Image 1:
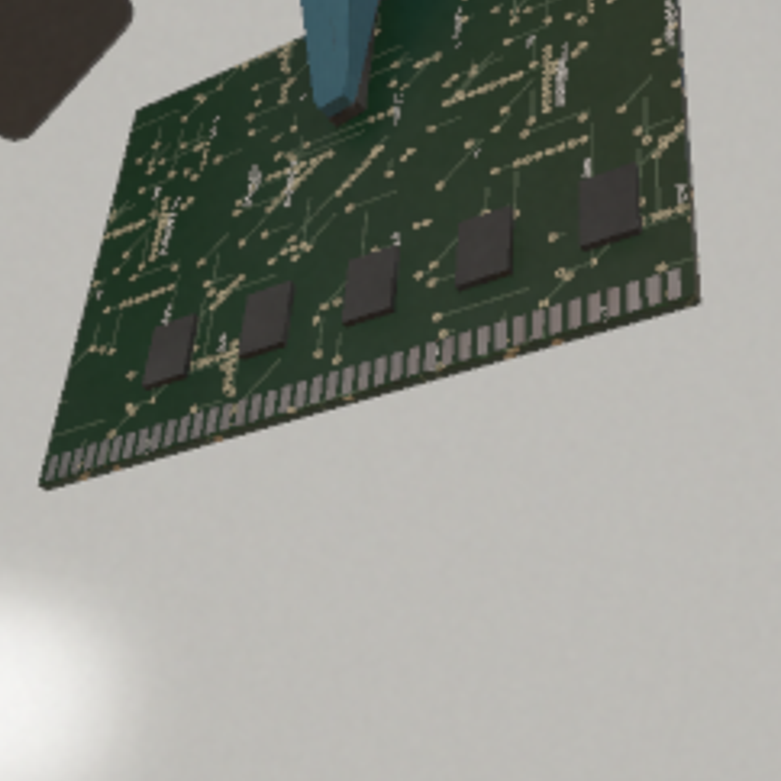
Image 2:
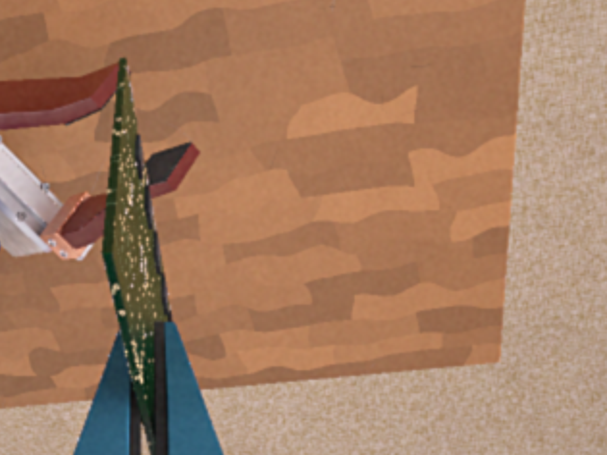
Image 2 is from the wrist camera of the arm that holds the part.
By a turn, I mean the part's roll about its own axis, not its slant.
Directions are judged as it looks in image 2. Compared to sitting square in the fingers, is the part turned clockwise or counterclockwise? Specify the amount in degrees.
8° counterclockwise
